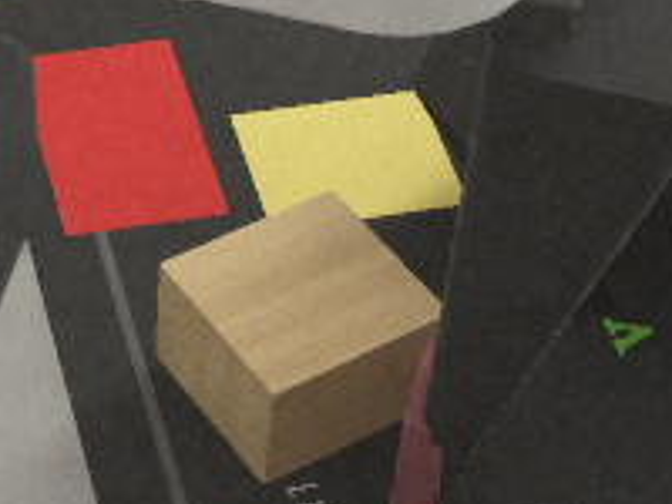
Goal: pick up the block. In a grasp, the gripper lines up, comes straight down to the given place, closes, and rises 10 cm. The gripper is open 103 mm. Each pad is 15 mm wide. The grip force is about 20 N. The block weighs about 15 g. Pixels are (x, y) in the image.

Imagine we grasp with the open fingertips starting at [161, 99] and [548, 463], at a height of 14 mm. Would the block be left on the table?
No
